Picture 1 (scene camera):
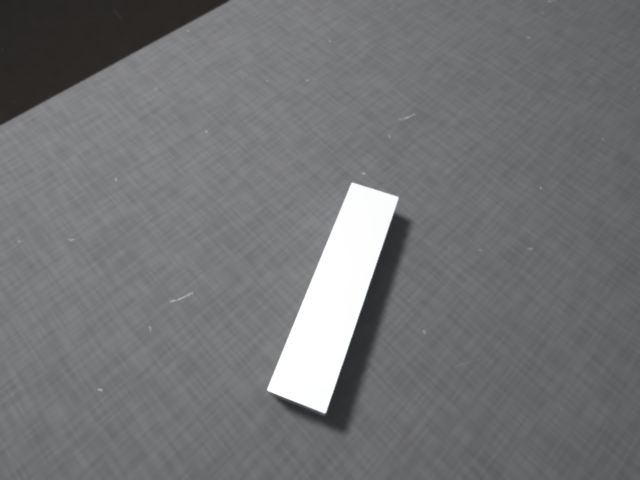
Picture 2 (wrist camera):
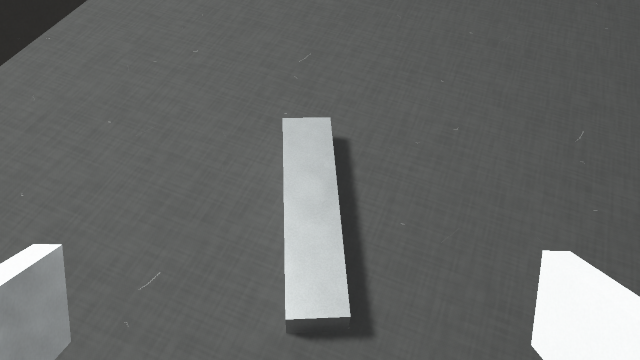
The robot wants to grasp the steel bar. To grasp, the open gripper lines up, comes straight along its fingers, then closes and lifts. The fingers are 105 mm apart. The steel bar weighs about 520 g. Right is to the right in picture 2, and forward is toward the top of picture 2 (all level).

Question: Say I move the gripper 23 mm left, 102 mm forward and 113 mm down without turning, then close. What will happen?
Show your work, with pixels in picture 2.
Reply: Open fingertips: (167, 206) and (361, 209)
Their height above the table: 13 mm
Way in: clear.
The fingers overlap it by 21 mm from their tips.
Width at the pads: 29 mm
Once gripped, the pads press on it head-on.
Weight: about 520 g
Center of mass: (311, 211)
The pads can hold that.
Answer: It's held firmly, and lifts cleanly.
